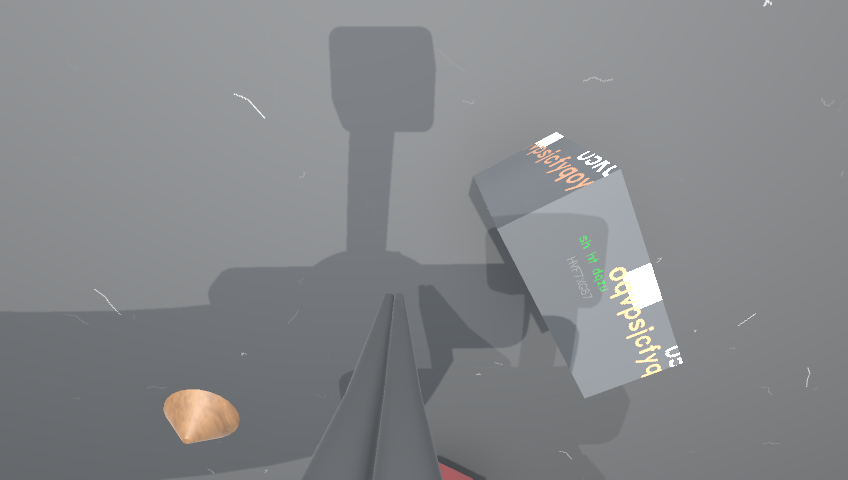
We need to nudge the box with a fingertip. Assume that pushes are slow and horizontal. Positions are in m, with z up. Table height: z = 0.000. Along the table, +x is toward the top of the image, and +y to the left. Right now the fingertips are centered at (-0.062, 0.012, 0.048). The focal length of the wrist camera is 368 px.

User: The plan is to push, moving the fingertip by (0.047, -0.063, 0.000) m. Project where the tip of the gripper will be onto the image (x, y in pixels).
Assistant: (588, 182)

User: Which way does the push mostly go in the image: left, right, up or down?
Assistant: right

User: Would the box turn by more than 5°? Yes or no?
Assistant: Yes
